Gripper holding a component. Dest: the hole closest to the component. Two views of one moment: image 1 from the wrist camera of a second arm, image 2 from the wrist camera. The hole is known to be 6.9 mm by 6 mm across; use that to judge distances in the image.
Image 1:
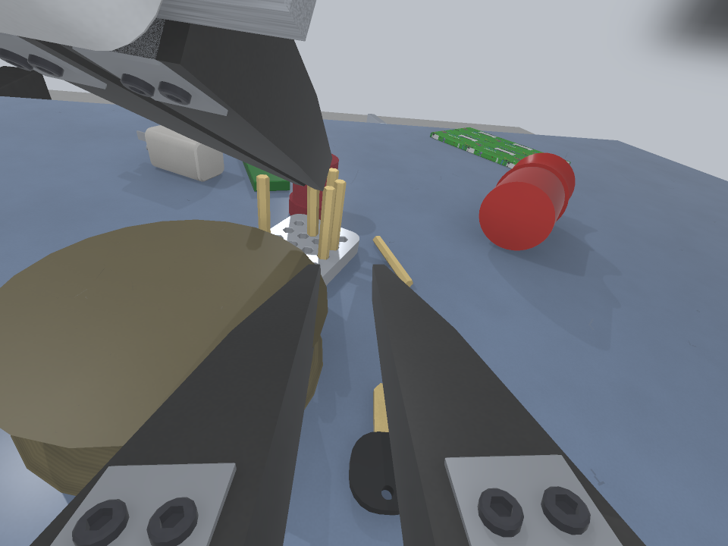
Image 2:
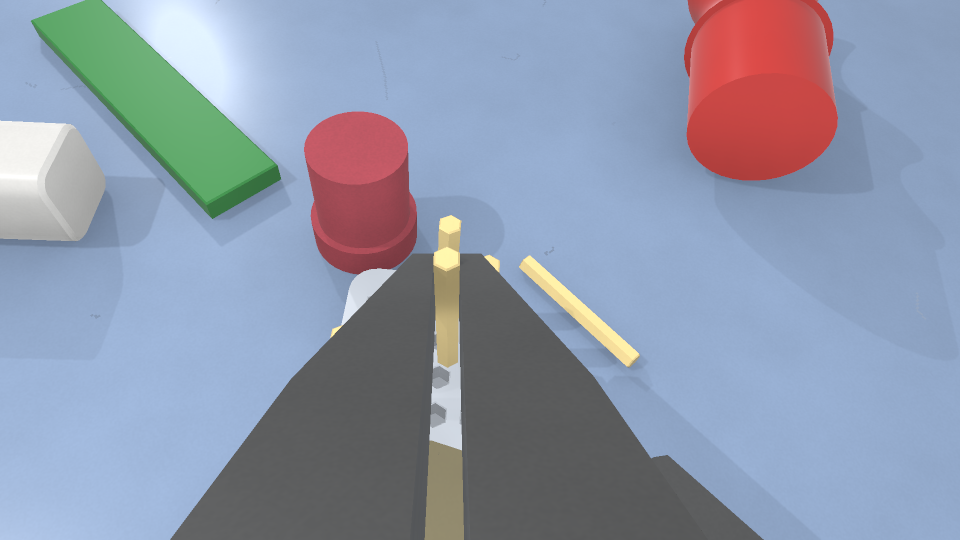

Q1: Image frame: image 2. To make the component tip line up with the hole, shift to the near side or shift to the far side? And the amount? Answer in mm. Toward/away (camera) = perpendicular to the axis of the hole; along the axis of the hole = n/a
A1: near side, 0.5 mm
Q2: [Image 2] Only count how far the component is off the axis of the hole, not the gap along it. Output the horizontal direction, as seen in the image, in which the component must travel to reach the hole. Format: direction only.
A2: left
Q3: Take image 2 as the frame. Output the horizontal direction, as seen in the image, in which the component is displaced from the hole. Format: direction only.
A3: right
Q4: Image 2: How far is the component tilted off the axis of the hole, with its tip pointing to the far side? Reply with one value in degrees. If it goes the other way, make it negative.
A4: 2
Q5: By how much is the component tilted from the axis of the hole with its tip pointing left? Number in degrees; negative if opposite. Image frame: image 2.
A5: -2
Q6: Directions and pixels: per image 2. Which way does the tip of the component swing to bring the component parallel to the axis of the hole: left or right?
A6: left
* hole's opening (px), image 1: [307, 249]
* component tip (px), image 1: [312, 234]
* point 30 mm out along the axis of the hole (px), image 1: [310, 201]
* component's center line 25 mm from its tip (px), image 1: [313, 191]
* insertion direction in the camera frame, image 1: [-0.15, 0.79, 0.59]
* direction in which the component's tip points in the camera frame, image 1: [-0.10, 0.78, 0.61]
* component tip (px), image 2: [447, 357]
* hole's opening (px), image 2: [438, 376]
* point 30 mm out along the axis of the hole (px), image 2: [440, 322]
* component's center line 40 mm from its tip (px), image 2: [446, 277]
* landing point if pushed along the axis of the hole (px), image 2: [446, 375]
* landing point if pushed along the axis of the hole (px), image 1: [311, 250]
